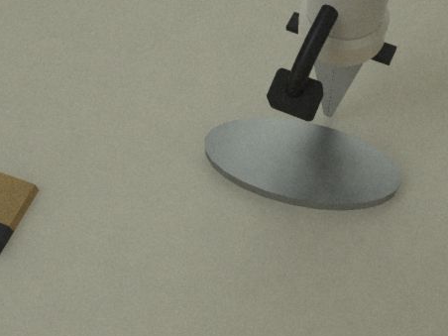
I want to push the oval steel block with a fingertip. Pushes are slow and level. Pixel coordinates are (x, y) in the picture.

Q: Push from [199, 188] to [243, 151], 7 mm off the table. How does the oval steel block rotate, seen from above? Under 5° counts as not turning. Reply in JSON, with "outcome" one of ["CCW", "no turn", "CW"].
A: {"outcome": "CW"}
